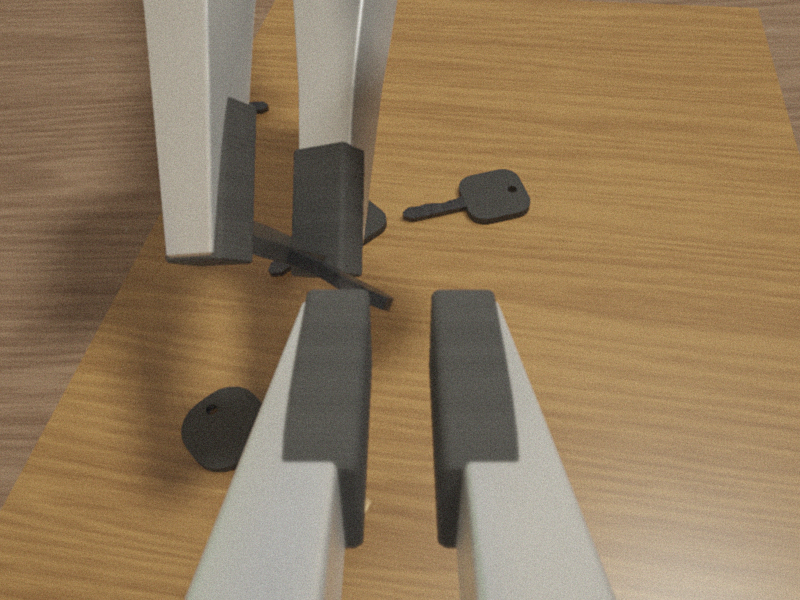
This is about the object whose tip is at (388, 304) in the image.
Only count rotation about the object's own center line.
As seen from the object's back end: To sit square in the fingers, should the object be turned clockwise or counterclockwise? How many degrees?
4 deg clockwise
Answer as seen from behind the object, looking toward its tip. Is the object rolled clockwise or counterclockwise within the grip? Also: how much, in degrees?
4 deg counterclockwise
